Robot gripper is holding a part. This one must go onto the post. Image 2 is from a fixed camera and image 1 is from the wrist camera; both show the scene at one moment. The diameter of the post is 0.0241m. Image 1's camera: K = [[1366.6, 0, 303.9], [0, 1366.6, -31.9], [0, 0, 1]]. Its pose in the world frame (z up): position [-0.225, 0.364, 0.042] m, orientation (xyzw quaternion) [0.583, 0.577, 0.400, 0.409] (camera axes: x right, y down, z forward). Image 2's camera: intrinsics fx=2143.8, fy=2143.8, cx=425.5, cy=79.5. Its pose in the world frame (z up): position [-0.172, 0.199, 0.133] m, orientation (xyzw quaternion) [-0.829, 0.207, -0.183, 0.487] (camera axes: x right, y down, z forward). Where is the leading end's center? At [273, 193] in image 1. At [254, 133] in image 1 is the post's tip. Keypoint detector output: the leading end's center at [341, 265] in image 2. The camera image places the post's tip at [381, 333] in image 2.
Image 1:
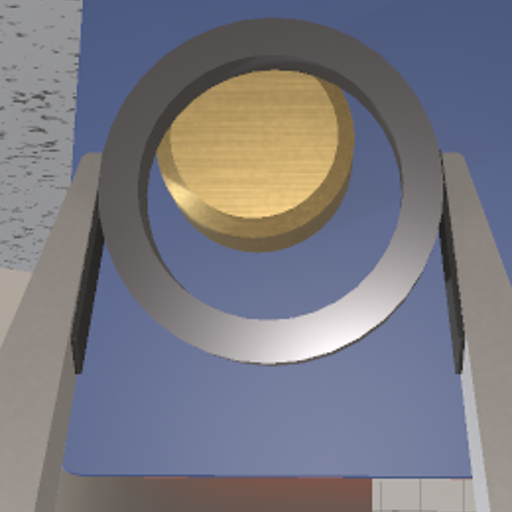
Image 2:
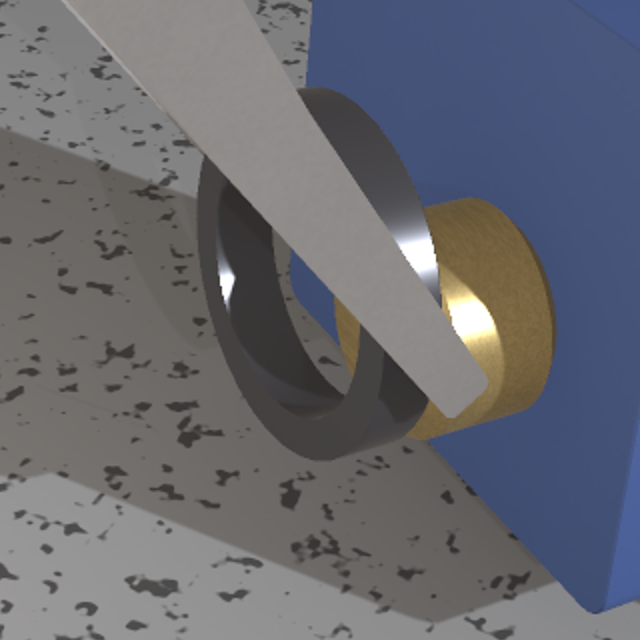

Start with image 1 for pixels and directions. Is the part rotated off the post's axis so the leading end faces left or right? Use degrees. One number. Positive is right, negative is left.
1
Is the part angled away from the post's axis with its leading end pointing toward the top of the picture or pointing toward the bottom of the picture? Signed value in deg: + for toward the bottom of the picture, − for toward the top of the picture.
-2
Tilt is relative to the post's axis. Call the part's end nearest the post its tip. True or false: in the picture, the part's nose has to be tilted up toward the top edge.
False
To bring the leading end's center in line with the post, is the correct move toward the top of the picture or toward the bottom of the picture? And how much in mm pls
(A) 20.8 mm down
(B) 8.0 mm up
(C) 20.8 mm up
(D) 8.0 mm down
B
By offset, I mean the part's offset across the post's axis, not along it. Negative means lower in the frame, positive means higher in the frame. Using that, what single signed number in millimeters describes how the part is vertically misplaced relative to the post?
-8.0 mm
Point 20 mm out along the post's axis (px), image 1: [244, 89]
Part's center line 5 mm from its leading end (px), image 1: [271, 186]
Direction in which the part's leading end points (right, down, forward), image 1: [0.04, 0.32, 0.95]
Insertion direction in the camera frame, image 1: [0.01, 0.34, 0.94]
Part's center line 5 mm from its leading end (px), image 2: [300, 275]
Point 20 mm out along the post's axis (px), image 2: [212, 377]
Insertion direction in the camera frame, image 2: [0.85, -0.17, 0.51]
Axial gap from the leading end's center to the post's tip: 4.1 mm
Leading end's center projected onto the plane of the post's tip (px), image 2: [375, 257]
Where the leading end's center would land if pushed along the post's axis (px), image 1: [275, 200]
